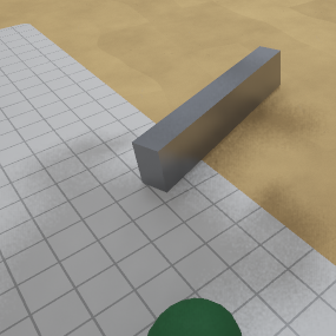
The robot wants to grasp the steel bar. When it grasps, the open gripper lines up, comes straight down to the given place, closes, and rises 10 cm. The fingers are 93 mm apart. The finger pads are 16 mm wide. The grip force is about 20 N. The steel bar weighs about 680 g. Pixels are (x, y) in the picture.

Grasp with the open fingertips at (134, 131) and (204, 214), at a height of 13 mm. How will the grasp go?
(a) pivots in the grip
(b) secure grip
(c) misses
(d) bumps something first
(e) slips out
a
